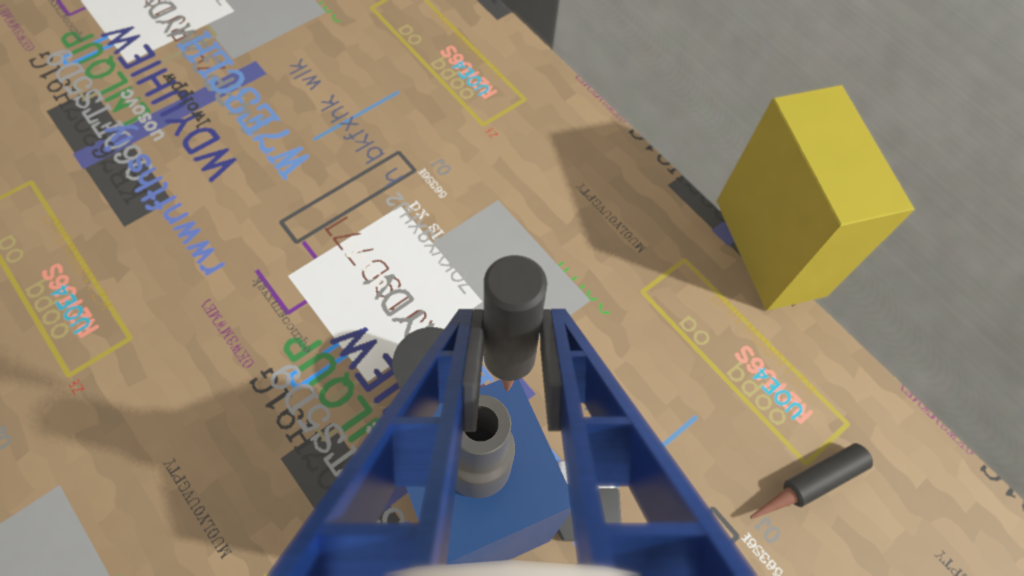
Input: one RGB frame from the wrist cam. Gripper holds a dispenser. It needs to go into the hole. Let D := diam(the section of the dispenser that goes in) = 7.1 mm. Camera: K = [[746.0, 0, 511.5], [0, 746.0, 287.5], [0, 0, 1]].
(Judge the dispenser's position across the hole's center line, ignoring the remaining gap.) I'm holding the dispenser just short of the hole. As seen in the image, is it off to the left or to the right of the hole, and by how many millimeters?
To the right, 6 mm

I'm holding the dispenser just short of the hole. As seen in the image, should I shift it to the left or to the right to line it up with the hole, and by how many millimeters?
To the left, 6 mm

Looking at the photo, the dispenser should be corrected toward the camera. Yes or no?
Yes

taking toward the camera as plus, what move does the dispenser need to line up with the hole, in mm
+10 mm

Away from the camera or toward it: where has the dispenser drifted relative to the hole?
Away from it
